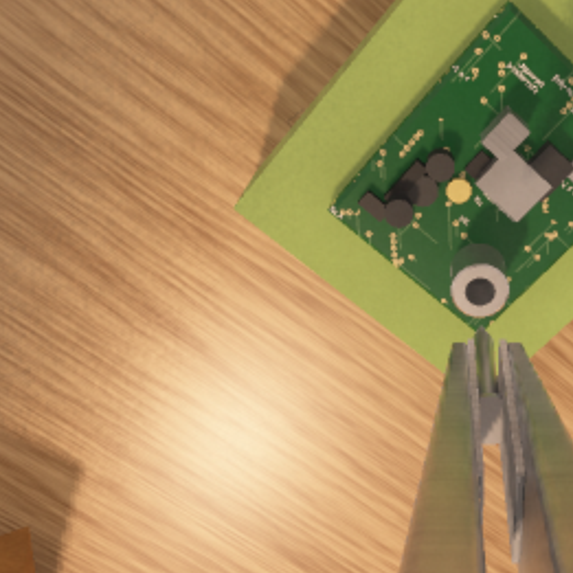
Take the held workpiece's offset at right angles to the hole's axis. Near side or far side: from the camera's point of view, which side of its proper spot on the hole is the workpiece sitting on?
Near side
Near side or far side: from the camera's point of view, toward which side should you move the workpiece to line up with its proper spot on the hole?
Far side
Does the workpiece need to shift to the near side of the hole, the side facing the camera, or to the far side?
far
